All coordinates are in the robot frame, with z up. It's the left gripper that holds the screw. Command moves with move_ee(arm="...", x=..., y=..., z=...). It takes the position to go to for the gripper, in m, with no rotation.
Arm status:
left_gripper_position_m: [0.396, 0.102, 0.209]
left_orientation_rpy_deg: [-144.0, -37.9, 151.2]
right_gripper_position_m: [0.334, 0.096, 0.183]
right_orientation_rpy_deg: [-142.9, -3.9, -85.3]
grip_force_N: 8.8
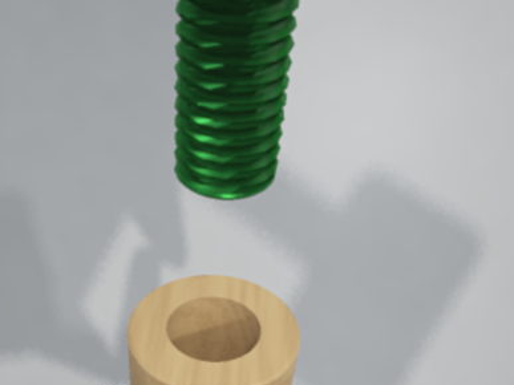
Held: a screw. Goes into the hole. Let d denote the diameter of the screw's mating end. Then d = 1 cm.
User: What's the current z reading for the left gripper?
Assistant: 0.209
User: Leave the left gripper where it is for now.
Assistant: move_ee(arm="left", x=0.396, y=0.102, z=0.209)
